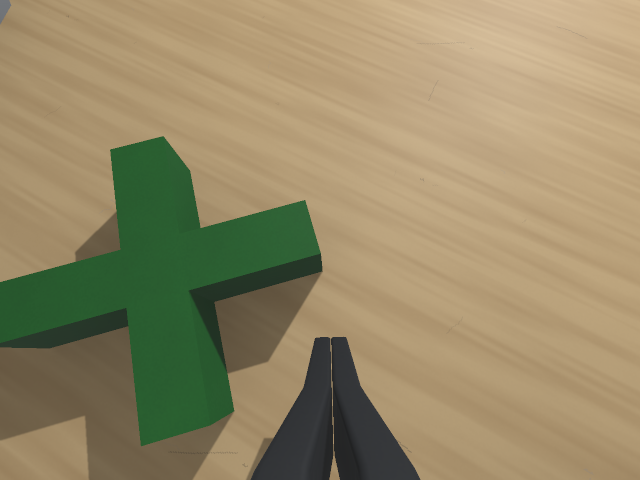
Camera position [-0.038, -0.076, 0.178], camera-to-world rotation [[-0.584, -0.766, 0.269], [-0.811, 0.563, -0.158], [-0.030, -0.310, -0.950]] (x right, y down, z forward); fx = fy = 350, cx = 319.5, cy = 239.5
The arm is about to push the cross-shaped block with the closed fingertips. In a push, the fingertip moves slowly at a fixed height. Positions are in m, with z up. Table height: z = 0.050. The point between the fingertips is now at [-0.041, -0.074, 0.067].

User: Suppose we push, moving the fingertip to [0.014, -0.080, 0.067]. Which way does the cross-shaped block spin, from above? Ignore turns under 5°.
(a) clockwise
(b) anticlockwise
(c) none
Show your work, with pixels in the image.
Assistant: The push goes from [331, 368] to [250, 218].
In the image, it goes mostly up.
The center of mass is at [171, 277]. Projected to the push's height, it's at [164, 274].
The push's line passes right of the center of mass.
Pushing up, right of the center of mass, turns it counterclockwise.
Answer: b
